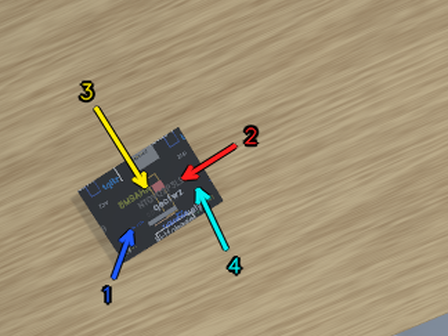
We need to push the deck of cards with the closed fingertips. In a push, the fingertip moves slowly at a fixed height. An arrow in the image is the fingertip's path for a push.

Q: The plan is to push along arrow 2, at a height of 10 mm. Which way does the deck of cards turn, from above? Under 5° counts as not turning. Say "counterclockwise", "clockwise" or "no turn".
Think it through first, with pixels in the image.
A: The push goes from [234, 146] to [184, 177].
In the image, it goes mostly left.
The center of mass is at [152, 196].
The push's line passes through the center of mass.
Pushing left, through the center of mass, slides it with almost no turn.
Answer: no turn
